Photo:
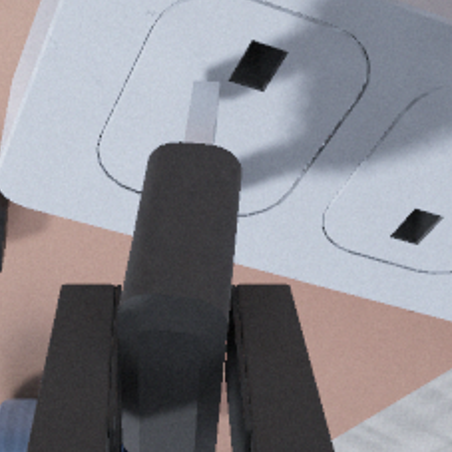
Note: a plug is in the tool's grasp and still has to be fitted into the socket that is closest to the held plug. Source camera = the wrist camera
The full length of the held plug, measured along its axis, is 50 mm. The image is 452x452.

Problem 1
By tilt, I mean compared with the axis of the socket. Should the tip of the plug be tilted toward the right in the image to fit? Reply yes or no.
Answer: no
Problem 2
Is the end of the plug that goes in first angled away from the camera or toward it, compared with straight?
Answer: away
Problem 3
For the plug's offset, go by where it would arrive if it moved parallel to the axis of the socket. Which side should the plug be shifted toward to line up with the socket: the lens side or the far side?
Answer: the lens side
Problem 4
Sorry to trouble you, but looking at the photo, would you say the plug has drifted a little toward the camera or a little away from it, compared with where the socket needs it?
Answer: away
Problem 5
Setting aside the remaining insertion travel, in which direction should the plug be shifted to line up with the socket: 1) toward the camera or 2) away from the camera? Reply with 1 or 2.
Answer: 1
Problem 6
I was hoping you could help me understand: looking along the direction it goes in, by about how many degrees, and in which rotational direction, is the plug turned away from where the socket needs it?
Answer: 21° counterclockwise
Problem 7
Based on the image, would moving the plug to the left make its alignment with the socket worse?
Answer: Yes
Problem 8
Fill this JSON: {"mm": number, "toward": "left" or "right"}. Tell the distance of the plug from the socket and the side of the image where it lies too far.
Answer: {"mm": 4, "toward": "left"}
